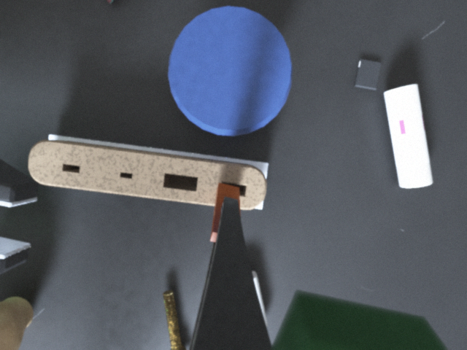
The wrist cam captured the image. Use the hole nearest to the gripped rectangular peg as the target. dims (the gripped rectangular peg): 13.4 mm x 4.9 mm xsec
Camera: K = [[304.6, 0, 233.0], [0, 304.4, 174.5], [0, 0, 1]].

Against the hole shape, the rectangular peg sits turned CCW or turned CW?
CW

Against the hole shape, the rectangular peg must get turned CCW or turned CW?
CCW

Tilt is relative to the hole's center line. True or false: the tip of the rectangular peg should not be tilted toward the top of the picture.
True

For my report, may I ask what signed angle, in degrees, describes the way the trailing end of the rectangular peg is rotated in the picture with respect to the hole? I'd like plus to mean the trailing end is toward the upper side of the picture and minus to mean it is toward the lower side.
-17°

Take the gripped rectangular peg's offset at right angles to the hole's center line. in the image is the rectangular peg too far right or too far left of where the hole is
too far left
